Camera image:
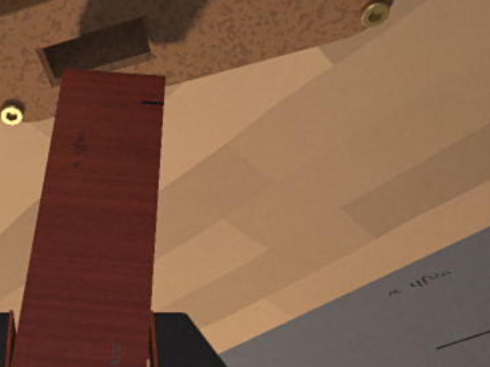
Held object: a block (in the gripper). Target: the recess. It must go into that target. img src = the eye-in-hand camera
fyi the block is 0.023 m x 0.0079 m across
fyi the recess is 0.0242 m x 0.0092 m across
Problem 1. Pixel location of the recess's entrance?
(96, 53)
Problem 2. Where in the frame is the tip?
(113, 84)
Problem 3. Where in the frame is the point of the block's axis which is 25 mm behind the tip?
(103, 167)
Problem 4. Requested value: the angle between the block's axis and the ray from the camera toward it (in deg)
42
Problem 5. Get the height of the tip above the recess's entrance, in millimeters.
9.5
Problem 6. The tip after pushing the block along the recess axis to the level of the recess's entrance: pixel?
(111, 59)
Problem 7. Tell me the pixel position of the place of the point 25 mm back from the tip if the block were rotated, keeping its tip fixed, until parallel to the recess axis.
(119, 162)
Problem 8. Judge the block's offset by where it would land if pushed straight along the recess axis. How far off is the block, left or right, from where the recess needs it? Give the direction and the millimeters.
3.4 mm right
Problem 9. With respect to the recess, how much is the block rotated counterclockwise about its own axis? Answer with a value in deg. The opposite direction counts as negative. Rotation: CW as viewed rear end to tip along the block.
-18
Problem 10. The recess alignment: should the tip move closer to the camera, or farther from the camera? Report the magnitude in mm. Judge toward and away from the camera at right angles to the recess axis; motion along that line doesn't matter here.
1.9 mm closer
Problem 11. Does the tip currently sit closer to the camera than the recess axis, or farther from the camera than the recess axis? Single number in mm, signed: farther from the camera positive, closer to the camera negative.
1.9
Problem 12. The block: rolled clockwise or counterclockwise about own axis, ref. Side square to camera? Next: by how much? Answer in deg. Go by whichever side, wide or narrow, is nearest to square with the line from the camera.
3° counterclockwise
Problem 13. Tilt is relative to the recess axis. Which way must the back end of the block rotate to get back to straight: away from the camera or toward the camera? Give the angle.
Toward the camera, 4°
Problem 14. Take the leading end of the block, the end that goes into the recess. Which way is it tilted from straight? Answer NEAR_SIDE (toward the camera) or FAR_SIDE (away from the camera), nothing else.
NEAR_SIDE
